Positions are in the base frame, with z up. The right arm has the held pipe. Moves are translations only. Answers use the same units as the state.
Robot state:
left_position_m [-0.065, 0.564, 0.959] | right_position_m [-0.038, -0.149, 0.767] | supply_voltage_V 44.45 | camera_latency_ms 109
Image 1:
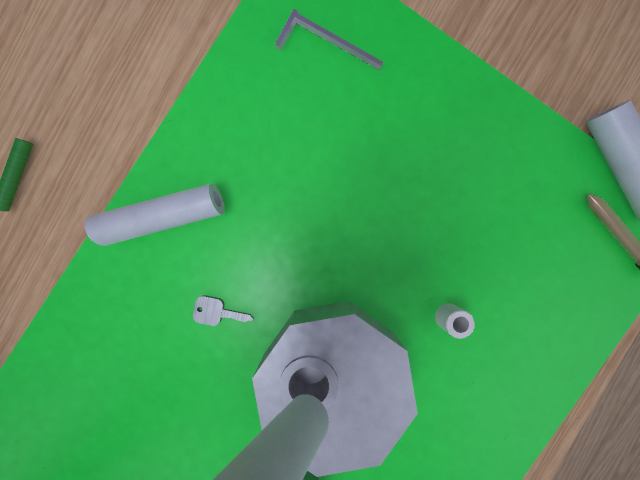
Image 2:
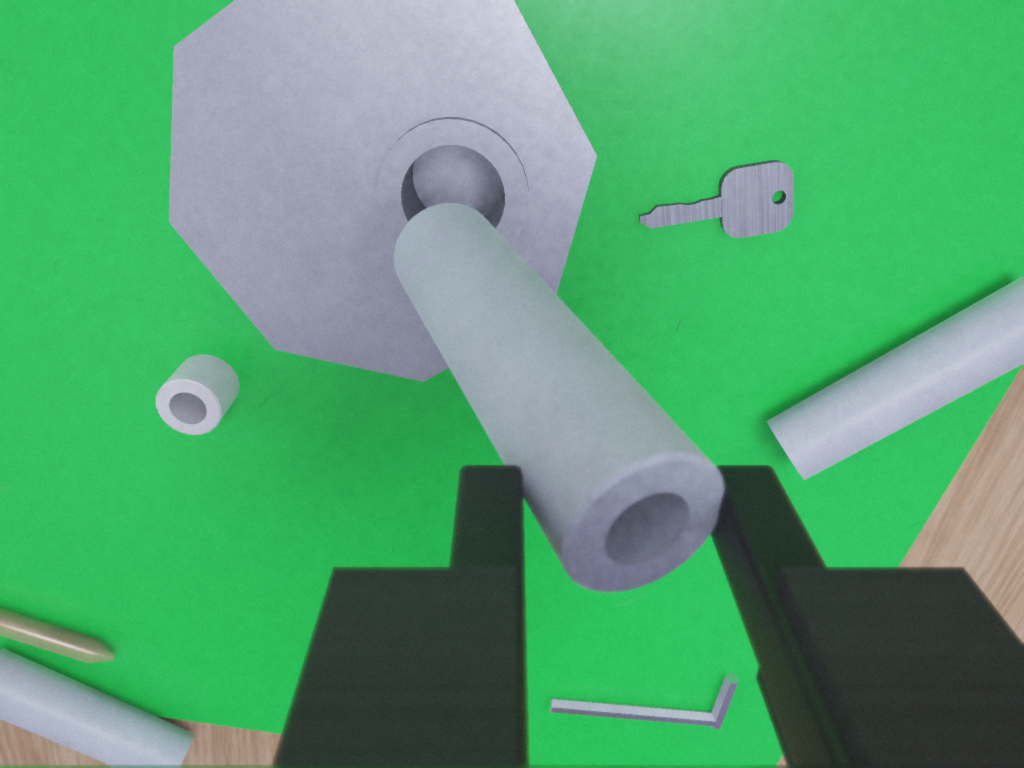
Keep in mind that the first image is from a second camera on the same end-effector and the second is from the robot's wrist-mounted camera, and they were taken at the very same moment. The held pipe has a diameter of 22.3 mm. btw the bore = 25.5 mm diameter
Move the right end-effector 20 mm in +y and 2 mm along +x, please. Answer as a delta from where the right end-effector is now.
[0.002, 0.020, 0.000]

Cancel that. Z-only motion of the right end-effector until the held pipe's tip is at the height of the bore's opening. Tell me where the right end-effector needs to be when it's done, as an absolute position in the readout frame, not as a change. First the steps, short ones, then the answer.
Now at [-0.038, -0.149, 0.767]
Move by [0.000, 0.000, -0.032]
x: -0.038 + 0.000 = -0.038
y: -0.149 + 0.000 = -0.149
z: 0.767 - 0.032 = 0.735
Answer: [-0.038, -0.149, 0.735]
